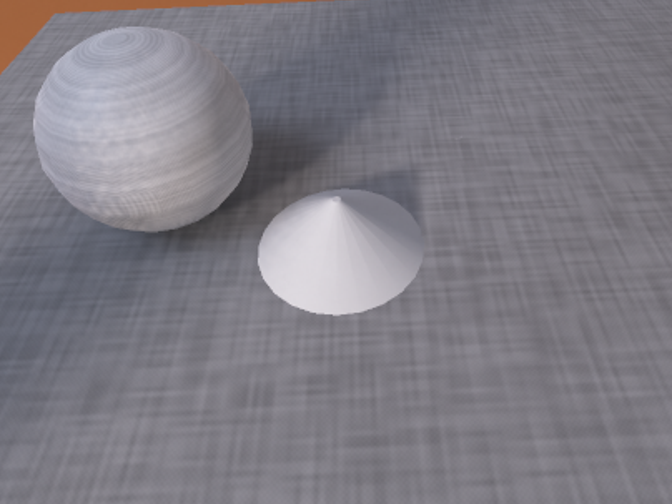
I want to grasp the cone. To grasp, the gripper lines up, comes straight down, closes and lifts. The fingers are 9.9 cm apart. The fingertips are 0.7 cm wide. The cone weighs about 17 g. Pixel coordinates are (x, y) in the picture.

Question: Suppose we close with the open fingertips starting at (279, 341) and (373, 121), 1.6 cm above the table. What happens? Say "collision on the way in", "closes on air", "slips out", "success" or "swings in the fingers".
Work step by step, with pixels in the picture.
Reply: Way in: clear.
The fingers overlap it by 0.5 cm from their tips.
They meet a corner or a slope.
That's too steep for friction to hold.
Answer: slips out
